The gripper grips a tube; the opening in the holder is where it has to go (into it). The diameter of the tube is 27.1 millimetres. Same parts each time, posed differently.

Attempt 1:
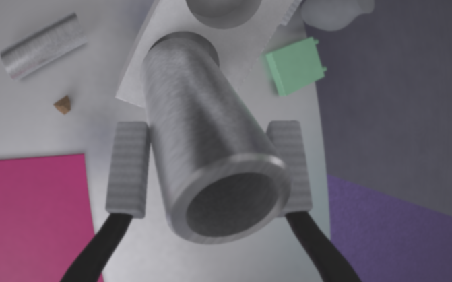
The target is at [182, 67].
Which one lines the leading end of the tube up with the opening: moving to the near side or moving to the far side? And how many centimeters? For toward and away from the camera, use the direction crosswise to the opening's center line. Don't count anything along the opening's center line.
0.1 cm to the far side
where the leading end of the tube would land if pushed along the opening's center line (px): [175, 68]

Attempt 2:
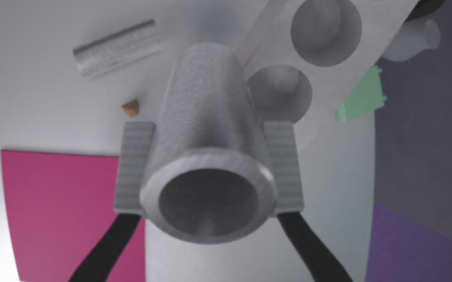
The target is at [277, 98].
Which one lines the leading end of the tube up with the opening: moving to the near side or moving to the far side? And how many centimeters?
1.7 cm to the far side
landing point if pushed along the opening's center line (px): [207, 76]

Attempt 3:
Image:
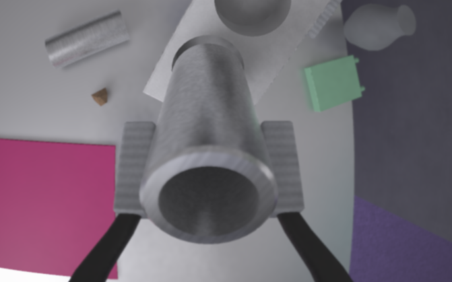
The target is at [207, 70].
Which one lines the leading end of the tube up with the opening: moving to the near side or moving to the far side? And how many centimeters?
0.0 cm
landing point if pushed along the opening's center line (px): [207, 70]

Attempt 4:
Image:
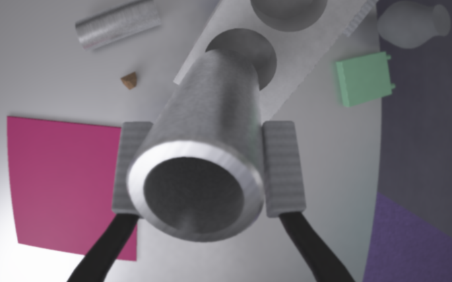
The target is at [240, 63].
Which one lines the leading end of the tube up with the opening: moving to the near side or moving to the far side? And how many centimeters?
0.5 cm to the near side
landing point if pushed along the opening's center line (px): [223, 74]

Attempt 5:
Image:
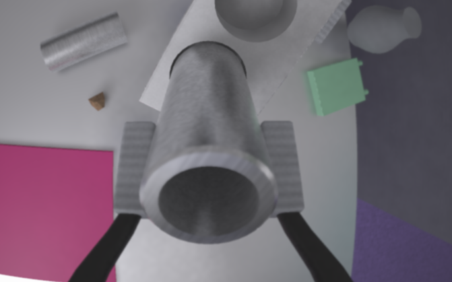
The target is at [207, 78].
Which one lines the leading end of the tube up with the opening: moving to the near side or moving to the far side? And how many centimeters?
0.0 cm
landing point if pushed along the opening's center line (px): [207, 77]

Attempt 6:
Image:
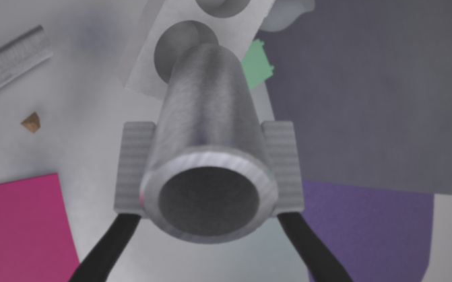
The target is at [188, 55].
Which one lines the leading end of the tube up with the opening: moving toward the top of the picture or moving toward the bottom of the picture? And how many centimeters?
0.5 cm up
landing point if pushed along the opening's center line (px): [192, 67]

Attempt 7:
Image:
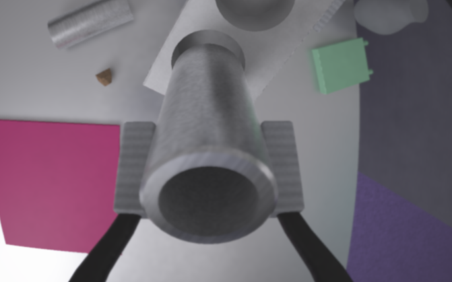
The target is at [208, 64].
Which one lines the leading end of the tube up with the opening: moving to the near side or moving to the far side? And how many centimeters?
0.2 cm to the near side
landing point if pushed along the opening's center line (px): [208, 69]

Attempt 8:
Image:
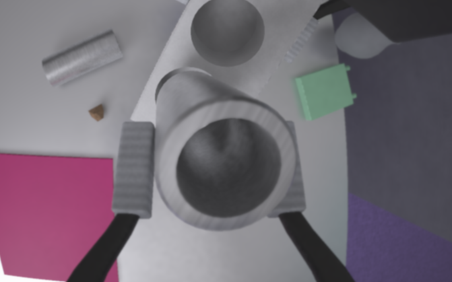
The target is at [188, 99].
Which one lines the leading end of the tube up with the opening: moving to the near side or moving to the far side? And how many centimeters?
0.4 cm to the far side
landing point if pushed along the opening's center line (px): [193, 91]
